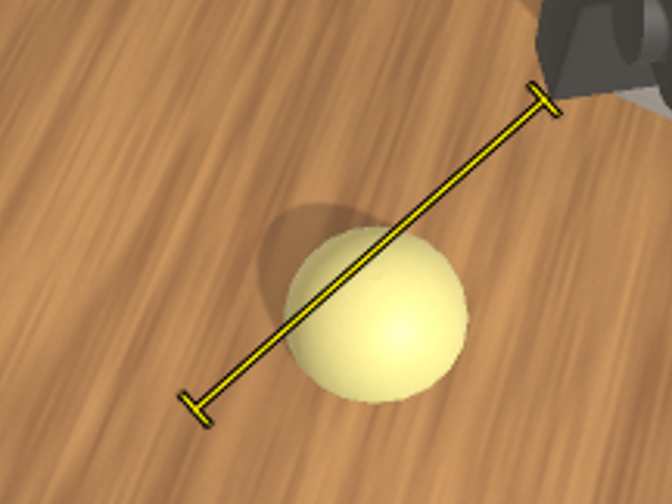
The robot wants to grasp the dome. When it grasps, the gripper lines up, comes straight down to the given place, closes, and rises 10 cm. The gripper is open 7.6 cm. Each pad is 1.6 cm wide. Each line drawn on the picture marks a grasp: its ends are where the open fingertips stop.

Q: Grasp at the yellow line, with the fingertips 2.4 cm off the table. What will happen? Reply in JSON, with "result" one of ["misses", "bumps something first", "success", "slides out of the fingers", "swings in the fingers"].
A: {"result": "misses"}
